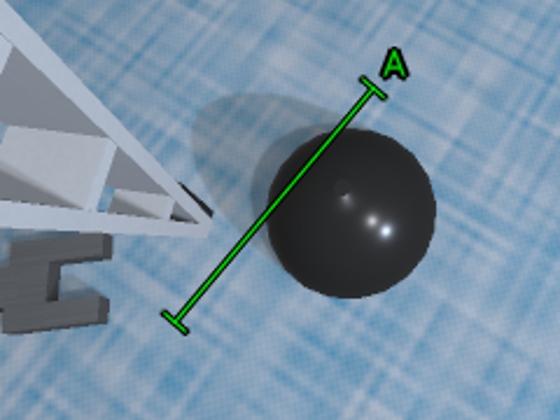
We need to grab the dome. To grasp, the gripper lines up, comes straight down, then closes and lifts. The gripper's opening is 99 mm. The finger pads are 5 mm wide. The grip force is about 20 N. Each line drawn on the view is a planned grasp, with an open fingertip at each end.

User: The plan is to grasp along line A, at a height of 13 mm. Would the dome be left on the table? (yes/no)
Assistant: yes
